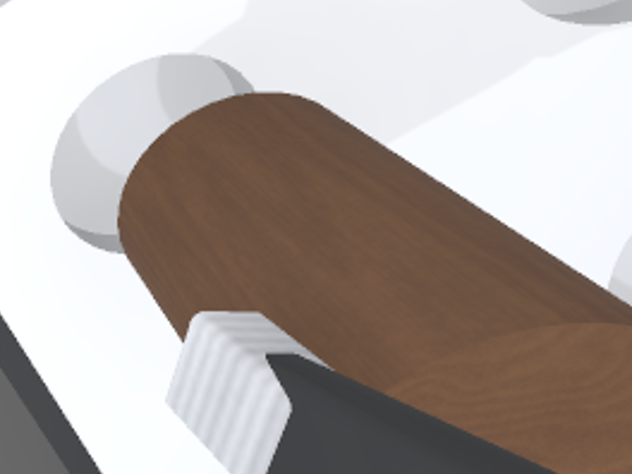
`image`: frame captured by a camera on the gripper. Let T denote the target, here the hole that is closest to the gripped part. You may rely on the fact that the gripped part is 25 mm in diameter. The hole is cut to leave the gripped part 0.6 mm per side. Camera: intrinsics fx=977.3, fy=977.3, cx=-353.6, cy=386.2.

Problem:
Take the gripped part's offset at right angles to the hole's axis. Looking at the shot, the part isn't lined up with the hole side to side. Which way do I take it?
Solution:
Left
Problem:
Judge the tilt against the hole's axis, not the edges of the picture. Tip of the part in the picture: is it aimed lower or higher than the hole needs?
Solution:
higher
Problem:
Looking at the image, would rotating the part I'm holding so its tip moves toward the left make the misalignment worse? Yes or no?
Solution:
No
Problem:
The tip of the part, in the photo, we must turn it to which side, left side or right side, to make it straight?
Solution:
left
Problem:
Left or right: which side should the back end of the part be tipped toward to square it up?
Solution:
Right
